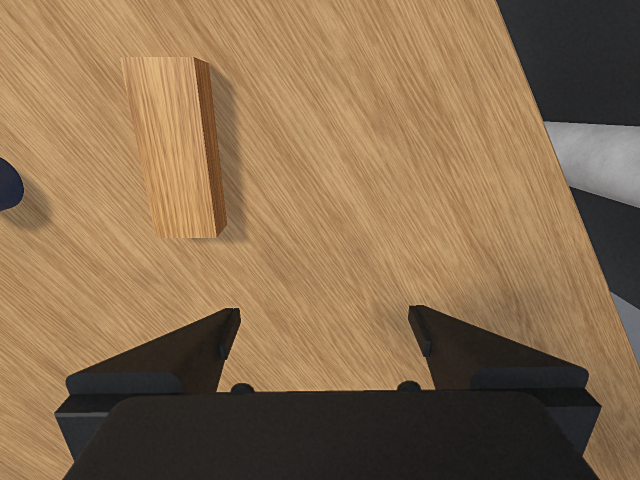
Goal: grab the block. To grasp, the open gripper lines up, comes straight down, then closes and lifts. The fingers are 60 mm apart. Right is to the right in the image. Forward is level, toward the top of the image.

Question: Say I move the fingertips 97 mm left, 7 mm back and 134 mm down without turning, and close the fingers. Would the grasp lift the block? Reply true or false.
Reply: true

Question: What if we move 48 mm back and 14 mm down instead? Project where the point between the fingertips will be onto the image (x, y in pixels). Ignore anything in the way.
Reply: [323, 384]

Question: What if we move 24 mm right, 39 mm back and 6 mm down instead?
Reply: [381, 384]

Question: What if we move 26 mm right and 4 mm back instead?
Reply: [396, 322]

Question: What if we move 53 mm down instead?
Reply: [323, 253]

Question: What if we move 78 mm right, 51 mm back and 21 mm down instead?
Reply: [486, 378]

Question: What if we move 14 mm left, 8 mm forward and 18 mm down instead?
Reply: [289, 271]

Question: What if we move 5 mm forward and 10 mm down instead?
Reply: [324, 287]

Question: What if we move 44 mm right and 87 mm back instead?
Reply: [420, 476]
